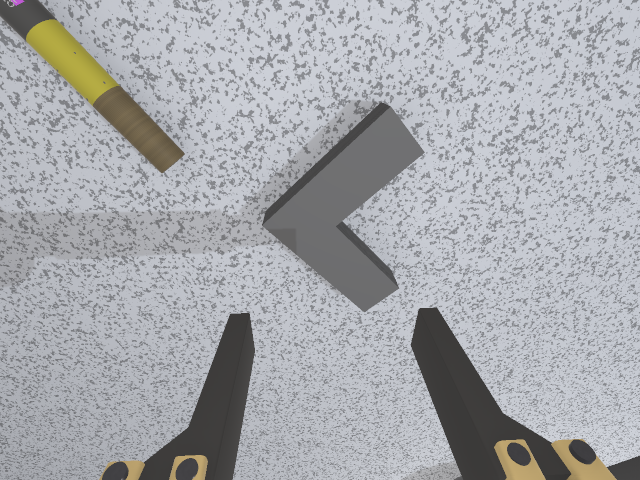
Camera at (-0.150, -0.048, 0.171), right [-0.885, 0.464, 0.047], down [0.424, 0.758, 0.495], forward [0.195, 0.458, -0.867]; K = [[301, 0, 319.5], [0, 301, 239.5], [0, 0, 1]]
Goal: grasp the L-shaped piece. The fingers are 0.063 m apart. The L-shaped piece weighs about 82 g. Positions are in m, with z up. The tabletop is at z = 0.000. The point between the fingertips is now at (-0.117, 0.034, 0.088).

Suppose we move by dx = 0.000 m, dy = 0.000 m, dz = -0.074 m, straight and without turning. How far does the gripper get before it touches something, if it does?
About 0.068 m

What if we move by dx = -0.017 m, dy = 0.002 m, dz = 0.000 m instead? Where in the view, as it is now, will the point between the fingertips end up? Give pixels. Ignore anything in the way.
(376, 318)

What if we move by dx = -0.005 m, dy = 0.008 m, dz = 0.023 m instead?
(366, 393)

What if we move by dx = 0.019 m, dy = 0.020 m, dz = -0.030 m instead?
(314, 323)

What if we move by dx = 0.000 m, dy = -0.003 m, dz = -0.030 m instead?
(326, 279)
